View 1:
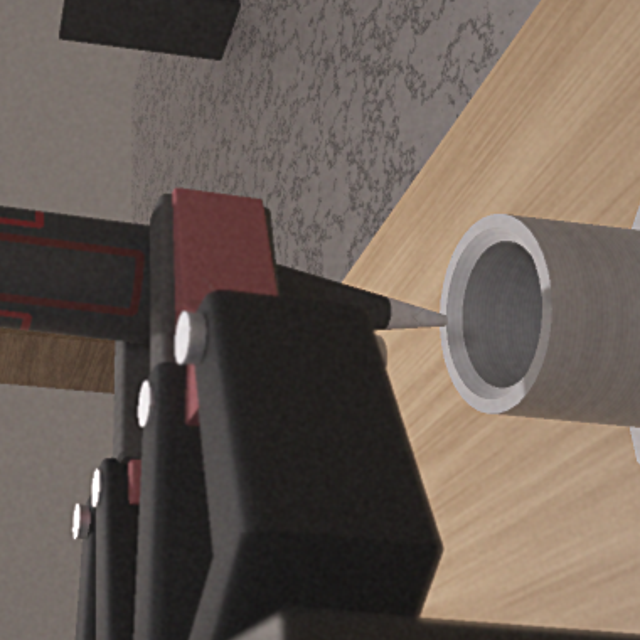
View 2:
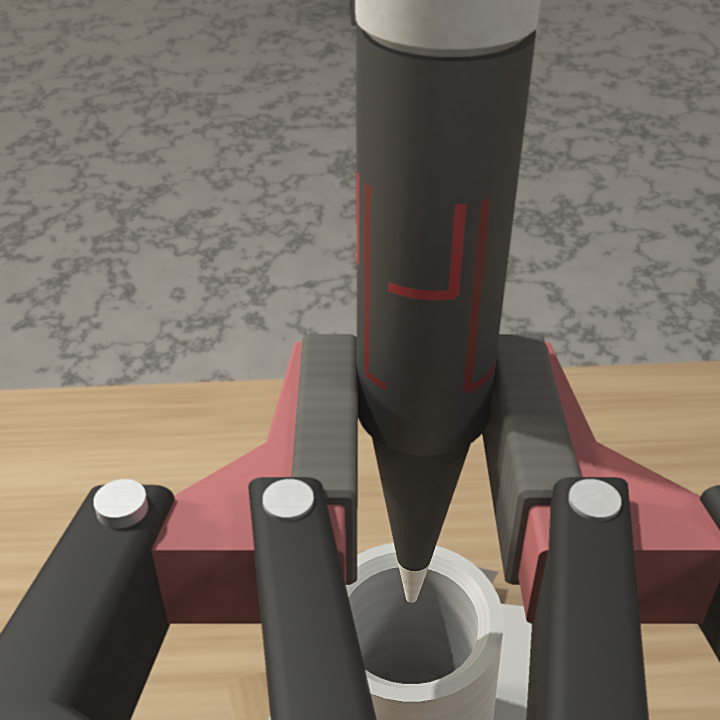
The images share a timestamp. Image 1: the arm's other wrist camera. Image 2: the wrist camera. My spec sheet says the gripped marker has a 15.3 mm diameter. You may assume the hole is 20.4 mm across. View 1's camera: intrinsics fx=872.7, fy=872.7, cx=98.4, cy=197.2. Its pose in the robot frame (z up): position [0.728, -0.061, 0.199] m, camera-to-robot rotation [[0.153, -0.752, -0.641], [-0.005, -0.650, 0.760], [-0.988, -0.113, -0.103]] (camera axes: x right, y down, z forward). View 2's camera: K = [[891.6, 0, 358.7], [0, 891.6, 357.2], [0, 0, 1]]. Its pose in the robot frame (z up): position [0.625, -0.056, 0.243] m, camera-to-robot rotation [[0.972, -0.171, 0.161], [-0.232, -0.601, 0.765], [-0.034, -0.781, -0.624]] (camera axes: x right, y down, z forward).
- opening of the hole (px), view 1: [489, 312]
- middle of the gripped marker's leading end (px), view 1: [445, 320]
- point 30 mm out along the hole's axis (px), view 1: [280, 290]
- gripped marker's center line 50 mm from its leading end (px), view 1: [82, 276]
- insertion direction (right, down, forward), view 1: [0.99, 0.11, 0.10]
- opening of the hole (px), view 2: [409, 615]
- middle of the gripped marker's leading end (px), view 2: [411, 598]
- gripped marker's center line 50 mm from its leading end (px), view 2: [428, 307]
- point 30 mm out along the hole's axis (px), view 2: [409, 472]
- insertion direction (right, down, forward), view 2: [0.03, 0.78, 0.62]
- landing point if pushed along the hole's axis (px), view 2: [411, 628]
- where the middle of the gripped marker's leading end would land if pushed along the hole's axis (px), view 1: [494, 325]
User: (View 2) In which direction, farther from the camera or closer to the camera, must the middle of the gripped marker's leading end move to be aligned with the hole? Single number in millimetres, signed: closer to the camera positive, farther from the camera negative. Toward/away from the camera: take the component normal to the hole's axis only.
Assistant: -2
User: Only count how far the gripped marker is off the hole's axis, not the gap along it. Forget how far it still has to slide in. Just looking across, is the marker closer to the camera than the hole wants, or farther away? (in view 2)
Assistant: closer
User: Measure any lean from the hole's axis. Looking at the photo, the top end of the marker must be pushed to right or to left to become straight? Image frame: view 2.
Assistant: left
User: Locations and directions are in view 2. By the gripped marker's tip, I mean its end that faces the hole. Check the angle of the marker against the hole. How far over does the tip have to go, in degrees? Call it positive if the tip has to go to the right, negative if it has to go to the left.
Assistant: +2°
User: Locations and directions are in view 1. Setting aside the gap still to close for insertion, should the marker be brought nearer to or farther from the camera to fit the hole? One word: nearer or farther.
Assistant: farther
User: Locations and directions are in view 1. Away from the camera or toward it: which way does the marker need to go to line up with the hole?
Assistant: away
